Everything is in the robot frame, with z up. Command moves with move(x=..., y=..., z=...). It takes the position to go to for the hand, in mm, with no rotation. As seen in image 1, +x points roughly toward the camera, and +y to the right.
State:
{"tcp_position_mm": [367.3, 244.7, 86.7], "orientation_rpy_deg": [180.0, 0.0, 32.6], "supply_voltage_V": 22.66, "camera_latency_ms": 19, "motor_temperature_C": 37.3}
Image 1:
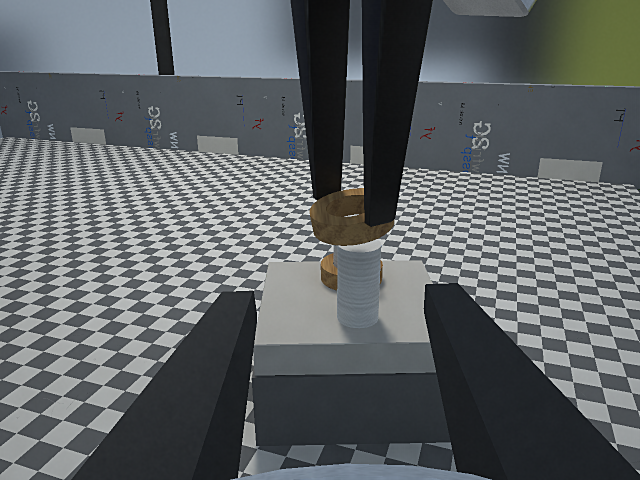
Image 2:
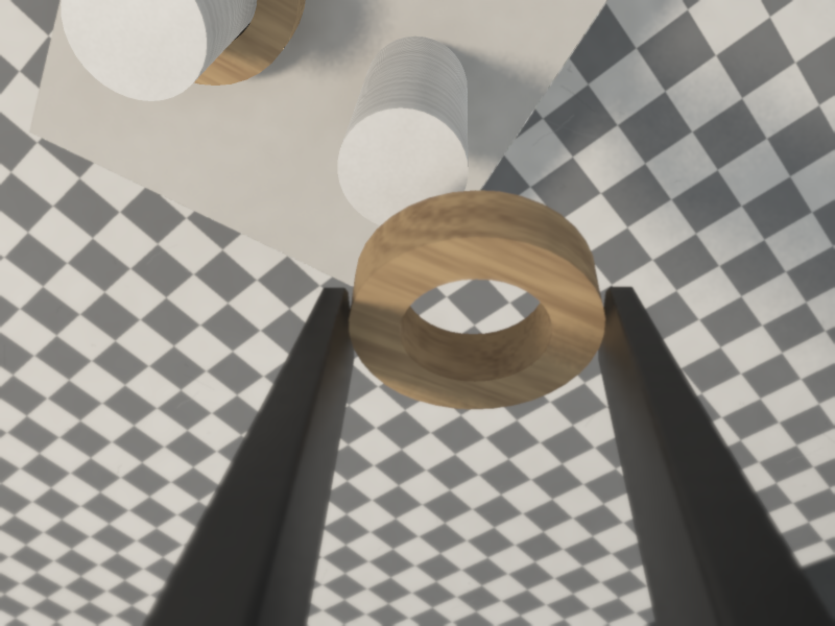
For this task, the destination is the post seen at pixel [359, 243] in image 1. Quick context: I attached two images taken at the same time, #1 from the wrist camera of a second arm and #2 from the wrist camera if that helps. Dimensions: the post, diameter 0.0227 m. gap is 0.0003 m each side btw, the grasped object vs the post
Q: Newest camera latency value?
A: 19 ms

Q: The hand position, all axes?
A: [367.3, 244.7, 86.7]
